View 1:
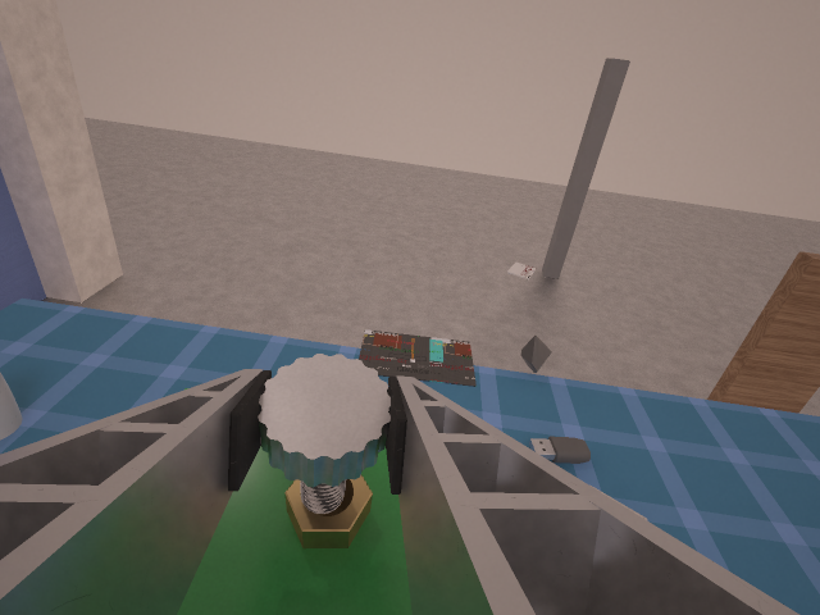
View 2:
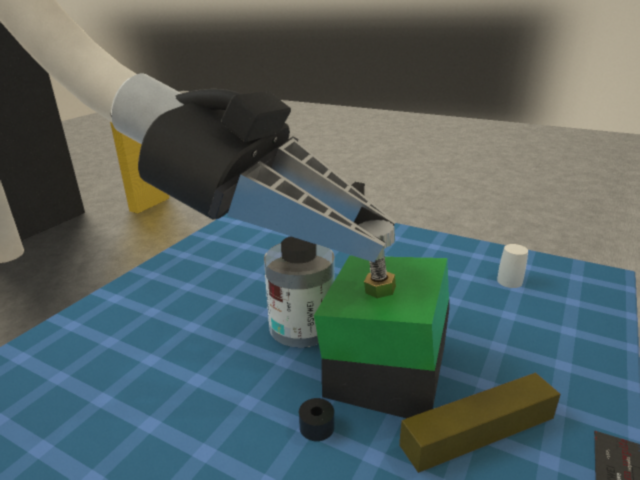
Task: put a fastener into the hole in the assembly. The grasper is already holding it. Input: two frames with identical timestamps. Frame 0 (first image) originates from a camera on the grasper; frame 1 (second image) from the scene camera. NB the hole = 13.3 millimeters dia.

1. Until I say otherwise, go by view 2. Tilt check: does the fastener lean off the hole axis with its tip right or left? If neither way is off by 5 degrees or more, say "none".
none

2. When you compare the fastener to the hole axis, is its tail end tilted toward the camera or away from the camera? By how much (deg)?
Toward, 1 degree

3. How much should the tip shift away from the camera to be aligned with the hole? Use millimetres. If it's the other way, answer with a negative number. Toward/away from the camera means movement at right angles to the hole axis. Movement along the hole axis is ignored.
-2

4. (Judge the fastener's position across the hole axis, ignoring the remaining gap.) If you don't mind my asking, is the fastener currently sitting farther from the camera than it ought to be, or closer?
farther
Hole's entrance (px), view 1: [329, 492]
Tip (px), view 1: [322, 494]
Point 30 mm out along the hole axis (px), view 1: [330, 427]
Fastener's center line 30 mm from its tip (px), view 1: [325, 427]
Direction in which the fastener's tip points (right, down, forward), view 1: [-0.15, 0.77, 0.62]
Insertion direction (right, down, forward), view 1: [-0.13, 0.77, 0.63]
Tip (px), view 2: [378, 276]
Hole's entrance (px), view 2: [379, 277]
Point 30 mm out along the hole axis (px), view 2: [375, 241]
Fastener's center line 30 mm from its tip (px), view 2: [375, 240]
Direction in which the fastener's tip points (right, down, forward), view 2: [0.15, 0.89, 0.44]
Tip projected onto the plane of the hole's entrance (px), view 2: [378, 276]
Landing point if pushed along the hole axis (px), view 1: [322, 494]
